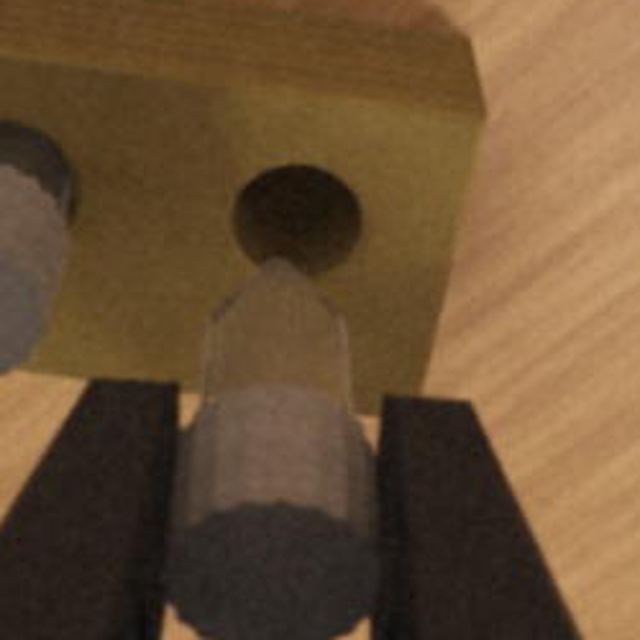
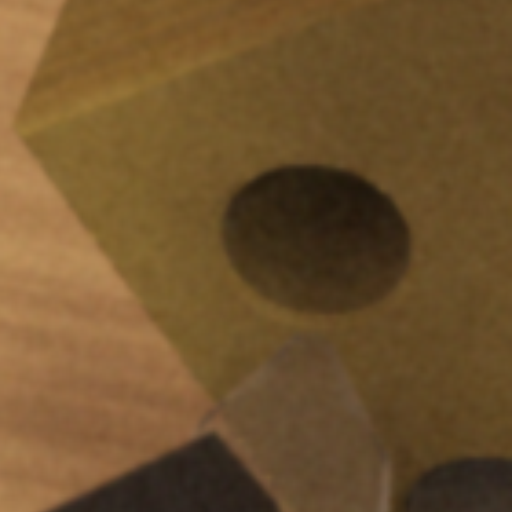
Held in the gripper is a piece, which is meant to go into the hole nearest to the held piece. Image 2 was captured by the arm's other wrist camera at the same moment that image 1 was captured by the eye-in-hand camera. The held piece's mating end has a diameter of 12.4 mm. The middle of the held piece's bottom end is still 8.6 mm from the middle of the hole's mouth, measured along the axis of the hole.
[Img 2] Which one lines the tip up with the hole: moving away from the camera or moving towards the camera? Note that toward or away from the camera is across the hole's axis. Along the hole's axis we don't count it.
towards
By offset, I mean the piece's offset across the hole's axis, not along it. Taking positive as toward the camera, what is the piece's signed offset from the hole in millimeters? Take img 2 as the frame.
-1.1 mm
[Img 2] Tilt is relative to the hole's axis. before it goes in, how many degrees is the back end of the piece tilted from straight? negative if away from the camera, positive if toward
+3°
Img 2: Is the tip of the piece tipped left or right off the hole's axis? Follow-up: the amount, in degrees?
0°
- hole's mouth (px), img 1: (296, 226)
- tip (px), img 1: (277, 271)
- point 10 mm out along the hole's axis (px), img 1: (294, 279)
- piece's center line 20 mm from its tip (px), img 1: (275, 408)
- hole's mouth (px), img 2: (314, 249)
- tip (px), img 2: (310, 350)
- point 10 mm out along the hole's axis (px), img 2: (292, 349)
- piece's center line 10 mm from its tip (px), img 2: (290, 456)
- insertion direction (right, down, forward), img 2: [0.14, -0.69, 0.71]
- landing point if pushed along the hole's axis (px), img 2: (328, 265)
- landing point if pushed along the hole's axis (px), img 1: (281, 226)
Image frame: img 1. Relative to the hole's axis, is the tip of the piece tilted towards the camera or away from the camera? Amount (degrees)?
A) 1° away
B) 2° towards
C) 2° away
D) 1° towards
B
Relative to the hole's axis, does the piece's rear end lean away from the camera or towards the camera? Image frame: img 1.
away
